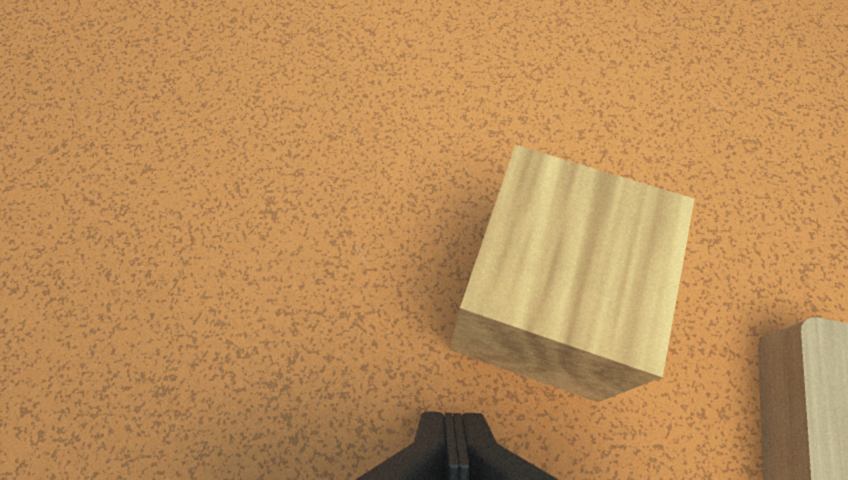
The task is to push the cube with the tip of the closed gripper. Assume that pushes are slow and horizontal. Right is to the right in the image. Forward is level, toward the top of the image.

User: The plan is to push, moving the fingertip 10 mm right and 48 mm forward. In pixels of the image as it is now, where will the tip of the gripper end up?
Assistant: [478, 291]

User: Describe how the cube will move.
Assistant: It slides, and turns clockwise by about 30° (seen from above).
